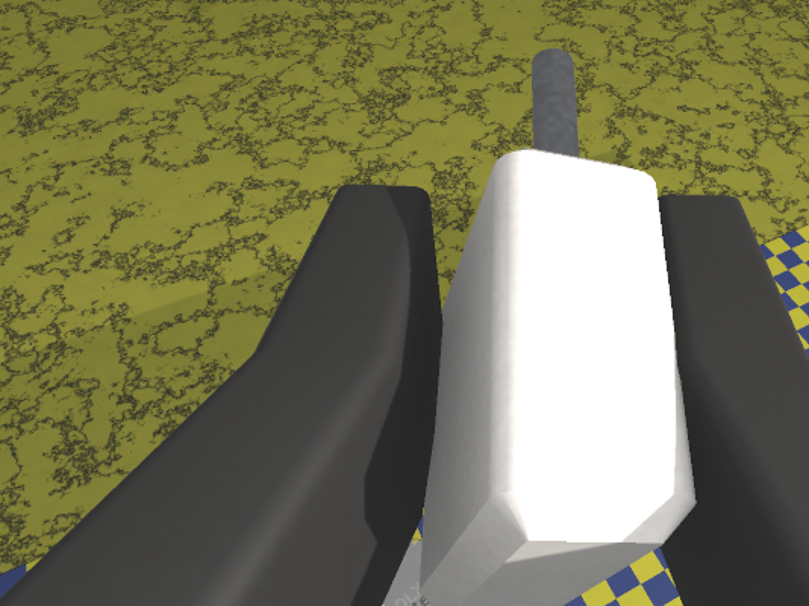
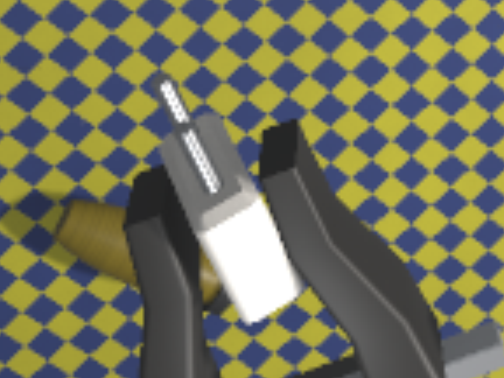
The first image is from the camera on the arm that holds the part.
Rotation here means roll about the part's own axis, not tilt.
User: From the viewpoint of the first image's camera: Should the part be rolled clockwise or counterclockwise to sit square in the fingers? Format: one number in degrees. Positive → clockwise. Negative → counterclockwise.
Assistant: -15
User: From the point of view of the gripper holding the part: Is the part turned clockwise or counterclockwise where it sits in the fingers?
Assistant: Clockwise
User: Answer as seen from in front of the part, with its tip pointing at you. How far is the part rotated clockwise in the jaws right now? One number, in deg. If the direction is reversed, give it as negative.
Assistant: -15
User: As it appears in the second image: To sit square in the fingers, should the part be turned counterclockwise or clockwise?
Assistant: Clockwise
